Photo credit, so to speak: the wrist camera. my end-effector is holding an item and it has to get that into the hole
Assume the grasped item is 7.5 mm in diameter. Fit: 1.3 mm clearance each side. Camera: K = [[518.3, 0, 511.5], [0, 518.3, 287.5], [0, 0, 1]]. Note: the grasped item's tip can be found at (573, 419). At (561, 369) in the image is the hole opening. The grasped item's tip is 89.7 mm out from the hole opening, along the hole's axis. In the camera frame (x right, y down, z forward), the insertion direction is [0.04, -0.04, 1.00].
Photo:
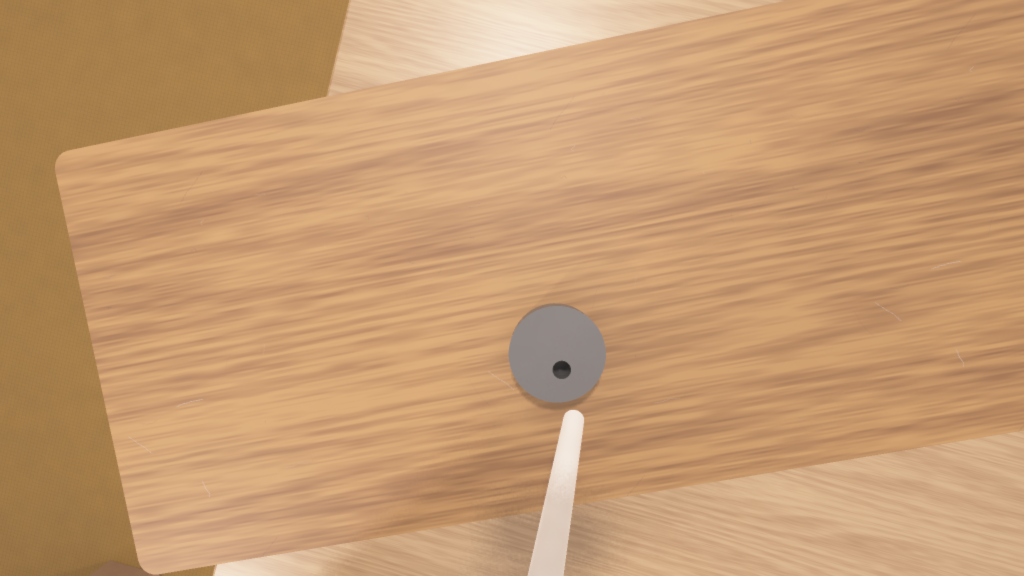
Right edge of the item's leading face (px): (584, 420)
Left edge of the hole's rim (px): (552, 369)
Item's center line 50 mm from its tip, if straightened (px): (588, 473)
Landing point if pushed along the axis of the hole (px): (560, 371)
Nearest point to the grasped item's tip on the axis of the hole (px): (575, 417)
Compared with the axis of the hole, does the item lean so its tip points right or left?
Right
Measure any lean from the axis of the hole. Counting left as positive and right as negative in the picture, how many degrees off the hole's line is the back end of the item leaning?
9°
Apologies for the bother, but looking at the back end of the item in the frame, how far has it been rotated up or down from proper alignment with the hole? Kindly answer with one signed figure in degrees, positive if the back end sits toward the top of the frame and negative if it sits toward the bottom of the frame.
-8°
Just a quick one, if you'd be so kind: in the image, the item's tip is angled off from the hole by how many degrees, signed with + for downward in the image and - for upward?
-8°
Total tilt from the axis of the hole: 12 degrees
